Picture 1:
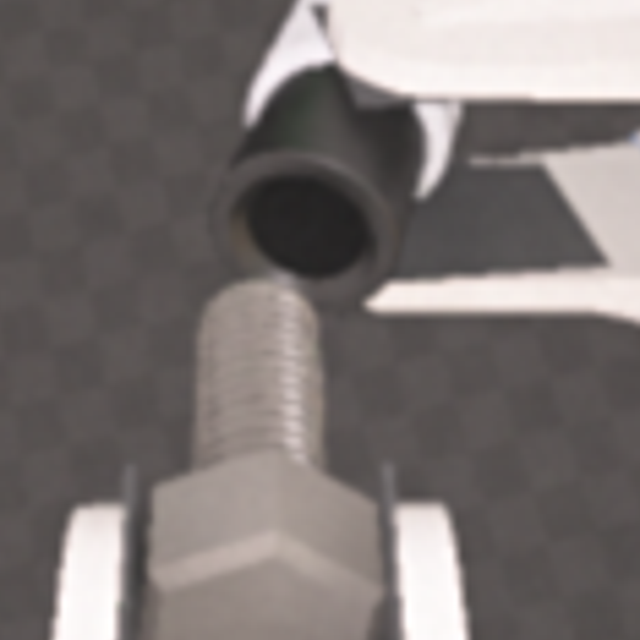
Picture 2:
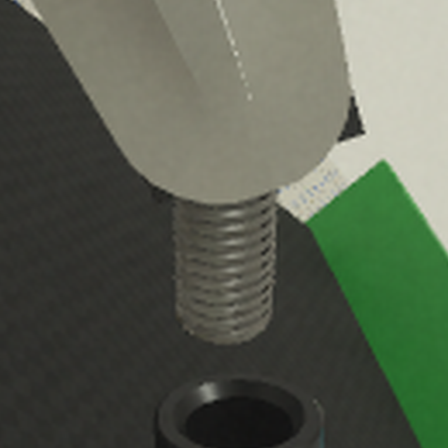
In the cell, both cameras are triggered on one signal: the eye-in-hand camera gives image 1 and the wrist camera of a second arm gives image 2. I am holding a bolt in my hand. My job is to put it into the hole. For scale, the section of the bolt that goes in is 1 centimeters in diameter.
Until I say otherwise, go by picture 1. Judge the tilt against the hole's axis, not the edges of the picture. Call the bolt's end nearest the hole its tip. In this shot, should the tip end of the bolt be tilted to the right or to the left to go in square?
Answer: It should be tilted to the right.
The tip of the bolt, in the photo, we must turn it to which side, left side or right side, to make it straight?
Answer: right
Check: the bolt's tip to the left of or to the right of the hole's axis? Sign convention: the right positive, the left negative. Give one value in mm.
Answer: -0.6
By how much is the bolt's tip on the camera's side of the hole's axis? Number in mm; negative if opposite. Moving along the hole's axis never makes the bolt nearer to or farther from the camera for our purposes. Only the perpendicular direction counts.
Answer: -1.7
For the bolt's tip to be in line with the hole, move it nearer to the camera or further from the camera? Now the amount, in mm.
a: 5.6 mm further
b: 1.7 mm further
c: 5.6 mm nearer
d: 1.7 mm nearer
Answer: d
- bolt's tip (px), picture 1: [258, 325]
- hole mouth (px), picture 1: [302, 237]
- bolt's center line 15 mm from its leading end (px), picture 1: [259, 459]
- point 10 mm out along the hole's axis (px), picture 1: [273, 307]
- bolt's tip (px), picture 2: [223, 313]
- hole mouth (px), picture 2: [238, 413]
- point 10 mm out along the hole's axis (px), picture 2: [238, 326]
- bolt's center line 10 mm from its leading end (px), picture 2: [225, 234]
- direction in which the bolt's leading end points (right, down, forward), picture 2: [-0.02, 0.86, 0.51]
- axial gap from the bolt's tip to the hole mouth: 11.0 mm
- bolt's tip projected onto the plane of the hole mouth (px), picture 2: [224, 408]
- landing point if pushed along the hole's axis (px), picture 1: [290, 249]
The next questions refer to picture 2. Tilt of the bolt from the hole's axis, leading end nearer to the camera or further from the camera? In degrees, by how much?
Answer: 16 deg further
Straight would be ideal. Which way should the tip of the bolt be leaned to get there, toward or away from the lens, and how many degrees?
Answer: Toward the lens, 16°
